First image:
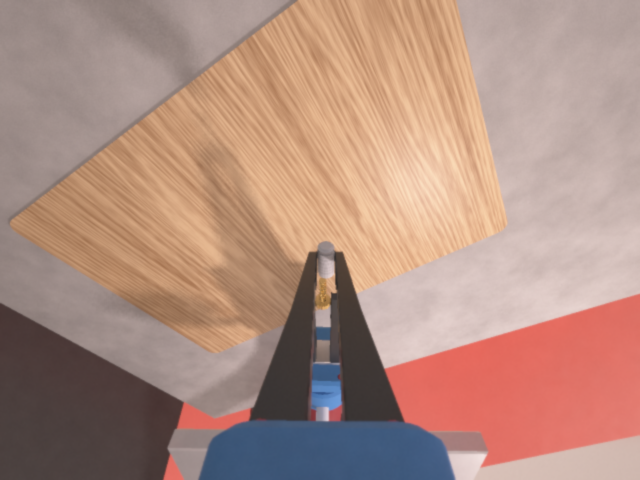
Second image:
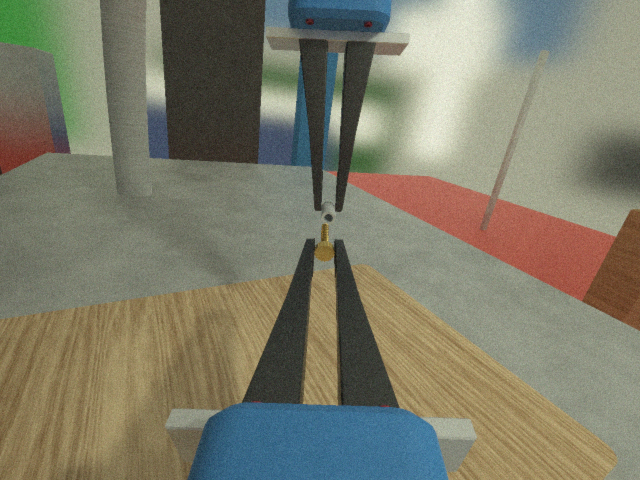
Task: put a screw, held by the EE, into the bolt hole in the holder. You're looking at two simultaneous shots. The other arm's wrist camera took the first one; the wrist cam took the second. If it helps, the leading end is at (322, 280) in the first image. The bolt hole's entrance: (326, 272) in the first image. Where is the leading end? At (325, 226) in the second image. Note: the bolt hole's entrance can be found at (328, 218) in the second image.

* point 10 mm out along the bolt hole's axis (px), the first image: (326, 282)
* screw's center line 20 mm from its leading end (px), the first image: (322, 295)
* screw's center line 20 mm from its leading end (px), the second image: (324, 242)
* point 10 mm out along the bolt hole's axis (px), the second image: (328, 223)
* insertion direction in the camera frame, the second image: [0.01, -0.43, 0.91]
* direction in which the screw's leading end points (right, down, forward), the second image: [0.03, -0.55, 0.84]
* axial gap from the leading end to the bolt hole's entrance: 10 mm
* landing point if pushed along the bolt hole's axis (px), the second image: (325, 220)
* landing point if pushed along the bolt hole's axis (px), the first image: (322, 270)

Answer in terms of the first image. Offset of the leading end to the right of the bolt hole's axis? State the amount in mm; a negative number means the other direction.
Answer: -2

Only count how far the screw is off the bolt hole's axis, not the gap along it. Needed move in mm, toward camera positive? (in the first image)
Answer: 2 mm

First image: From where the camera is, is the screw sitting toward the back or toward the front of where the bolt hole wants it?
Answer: back

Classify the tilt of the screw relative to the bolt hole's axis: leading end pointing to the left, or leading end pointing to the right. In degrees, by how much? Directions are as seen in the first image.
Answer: 0.6 deg right

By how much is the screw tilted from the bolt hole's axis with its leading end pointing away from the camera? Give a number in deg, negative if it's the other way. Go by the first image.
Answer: -8.1

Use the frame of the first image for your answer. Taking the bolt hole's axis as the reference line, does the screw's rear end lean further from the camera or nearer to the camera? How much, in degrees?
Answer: 8.1 deg further

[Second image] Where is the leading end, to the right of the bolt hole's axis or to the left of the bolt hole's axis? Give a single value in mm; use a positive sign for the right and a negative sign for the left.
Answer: -2

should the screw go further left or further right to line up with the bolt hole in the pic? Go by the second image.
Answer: further right
